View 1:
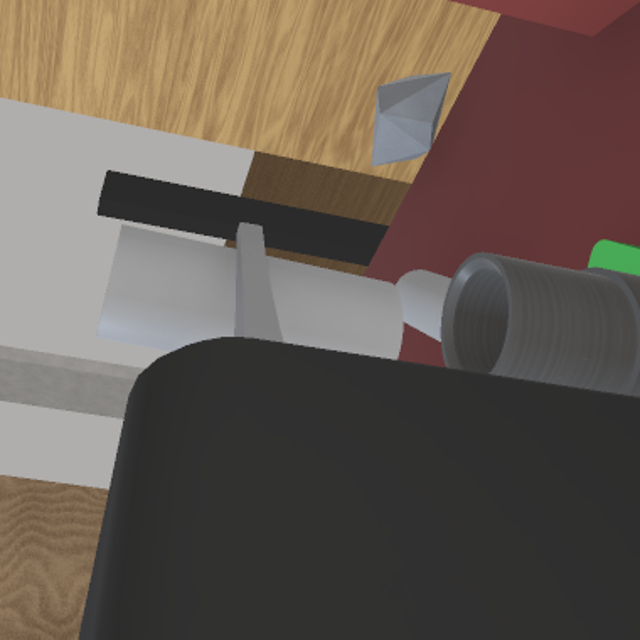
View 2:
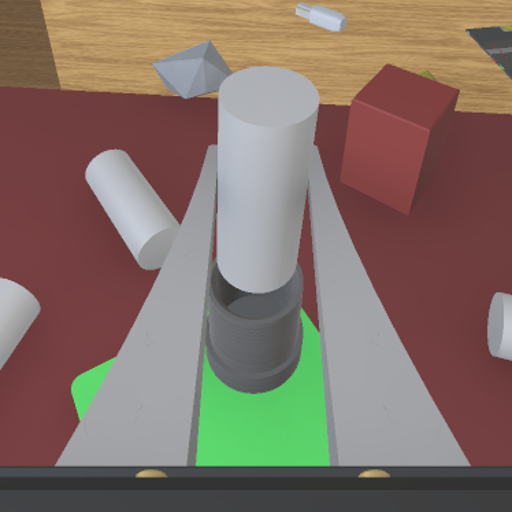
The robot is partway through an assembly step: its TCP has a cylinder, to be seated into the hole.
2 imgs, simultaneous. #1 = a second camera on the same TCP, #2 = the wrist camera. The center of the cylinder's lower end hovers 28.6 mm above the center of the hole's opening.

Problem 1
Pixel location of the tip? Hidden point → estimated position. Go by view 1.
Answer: (379, 335)

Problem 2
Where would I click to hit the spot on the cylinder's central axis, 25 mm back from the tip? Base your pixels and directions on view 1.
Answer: (281, 315)

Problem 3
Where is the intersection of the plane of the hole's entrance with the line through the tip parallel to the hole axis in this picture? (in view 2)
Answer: (255, 307)

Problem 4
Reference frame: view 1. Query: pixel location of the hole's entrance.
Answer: (473, 319)

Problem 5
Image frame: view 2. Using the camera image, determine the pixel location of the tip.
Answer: (256, 257)

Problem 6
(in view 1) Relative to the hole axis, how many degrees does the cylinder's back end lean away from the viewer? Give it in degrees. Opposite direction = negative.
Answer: -1.1

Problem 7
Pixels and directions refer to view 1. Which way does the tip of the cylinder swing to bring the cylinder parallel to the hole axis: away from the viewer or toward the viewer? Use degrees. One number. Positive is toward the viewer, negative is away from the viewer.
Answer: 1.1

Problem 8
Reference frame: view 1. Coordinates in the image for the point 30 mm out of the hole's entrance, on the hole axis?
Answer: (366, 300)

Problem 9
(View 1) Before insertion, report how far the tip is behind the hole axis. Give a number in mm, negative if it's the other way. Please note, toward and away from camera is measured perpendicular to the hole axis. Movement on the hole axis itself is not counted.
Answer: -9

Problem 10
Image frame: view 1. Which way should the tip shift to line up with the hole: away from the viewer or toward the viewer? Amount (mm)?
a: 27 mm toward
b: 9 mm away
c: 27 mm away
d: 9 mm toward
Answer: b

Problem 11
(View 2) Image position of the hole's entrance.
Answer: (255, 278)

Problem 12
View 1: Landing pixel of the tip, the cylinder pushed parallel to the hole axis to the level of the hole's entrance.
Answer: (487, 354)

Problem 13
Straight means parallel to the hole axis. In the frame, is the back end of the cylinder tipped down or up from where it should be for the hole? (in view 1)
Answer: up

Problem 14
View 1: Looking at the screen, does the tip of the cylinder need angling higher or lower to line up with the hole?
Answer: Higher

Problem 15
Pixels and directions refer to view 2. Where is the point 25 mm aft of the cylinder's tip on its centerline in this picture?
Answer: (260, 205)

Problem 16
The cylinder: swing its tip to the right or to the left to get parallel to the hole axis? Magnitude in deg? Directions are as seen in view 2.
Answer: 1.8° right
